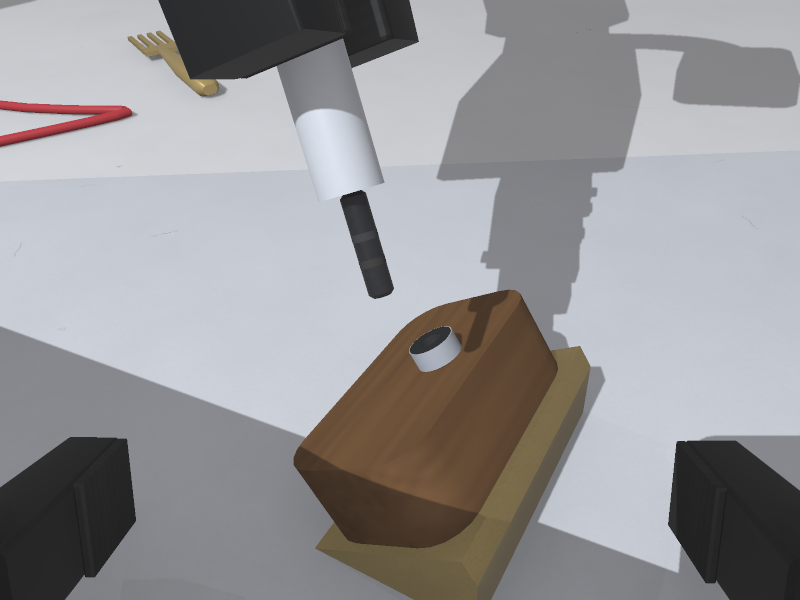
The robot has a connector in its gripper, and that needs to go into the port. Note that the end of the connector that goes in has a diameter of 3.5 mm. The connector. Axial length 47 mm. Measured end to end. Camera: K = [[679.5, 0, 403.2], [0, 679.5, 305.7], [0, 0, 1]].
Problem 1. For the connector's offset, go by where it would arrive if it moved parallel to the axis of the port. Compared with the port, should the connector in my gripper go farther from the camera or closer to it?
It should go farther from the camera.
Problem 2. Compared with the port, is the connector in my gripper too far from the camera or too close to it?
It's too close to the camera.
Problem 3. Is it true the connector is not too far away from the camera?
Yes
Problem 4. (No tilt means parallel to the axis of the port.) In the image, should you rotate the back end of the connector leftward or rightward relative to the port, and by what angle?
Leftward, 14°
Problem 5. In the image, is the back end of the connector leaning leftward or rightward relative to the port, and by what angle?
Rightward, 14°
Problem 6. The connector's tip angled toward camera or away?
toward
